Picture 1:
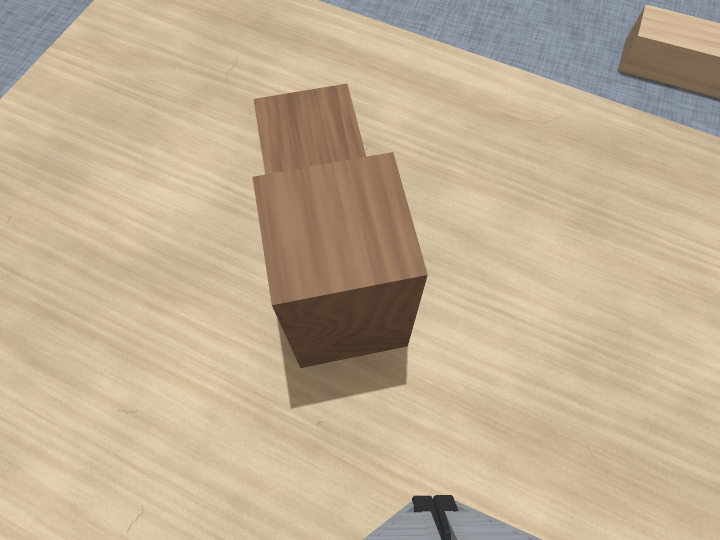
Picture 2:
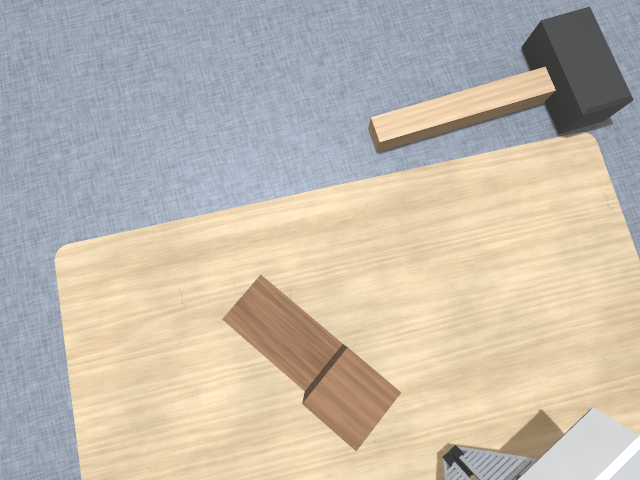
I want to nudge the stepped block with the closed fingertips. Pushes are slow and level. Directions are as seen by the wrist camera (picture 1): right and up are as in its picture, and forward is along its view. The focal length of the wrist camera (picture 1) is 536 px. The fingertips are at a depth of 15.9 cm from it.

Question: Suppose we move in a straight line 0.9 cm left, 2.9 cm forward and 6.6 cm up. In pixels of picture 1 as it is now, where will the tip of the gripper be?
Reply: (396, 282)

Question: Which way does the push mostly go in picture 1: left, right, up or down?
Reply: up

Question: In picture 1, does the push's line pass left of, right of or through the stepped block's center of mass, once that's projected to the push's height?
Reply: Right of it

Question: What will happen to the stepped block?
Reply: It slides, and turns counterclockwise by about 5° (seen from above).

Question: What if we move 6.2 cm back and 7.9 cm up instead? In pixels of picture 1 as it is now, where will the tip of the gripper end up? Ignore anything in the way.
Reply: (477, 219)
